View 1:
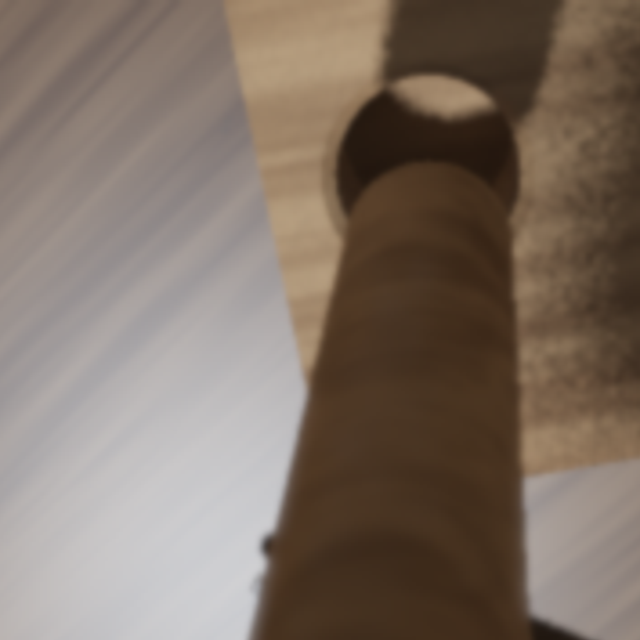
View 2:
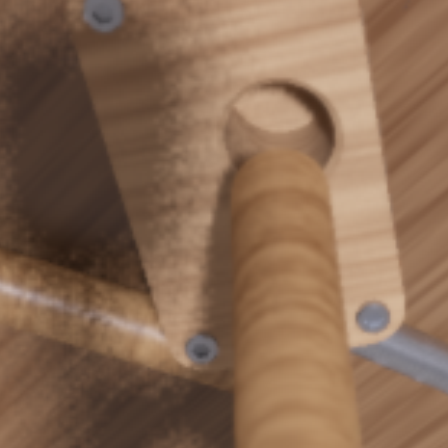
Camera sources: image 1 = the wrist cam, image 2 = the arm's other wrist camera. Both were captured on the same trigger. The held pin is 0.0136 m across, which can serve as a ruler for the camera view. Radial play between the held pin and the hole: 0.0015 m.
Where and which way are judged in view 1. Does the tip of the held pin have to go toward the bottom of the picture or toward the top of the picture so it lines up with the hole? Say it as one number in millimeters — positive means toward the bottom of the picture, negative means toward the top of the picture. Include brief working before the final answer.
Tip at [428, 250], hole at [428, 178]
Gap along the axis ≈ 19.3 mm
Pushed straight in, it lands at [428, 194]
Its miss has a component of 15.6 px toward the bottom of the picture
Scale that way ≈ 11.74 px/mm
Offset = 15.6 / 11.74 = 1.3 mm
So: -1.3
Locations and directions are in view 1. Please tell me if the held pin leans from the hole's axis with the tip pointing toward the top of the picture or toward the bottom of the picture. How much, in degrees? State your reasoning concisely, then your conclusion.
Tip at [428, 250]
50 mm back along its center line: [405, 484]
If it were straight, that would be at [430, 475]
The difference has a component of 10.0 px toward the bottom of the picture
At about 16.56 px/mm, that's 10.0 / 16.56 = 0.6 mm
Its rear end leans asin(0.6 / 50) = 1° that way, so its tip points toward the top of the picture
So: up, 1 degree
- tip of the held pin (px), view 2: [280, 196]
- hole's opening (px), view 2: [280, 141]
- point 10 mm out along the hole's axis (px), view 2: [280, 173]
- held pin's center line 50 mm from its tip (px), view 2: [295, 409]
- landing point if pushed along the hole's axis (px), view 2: [279, 132]
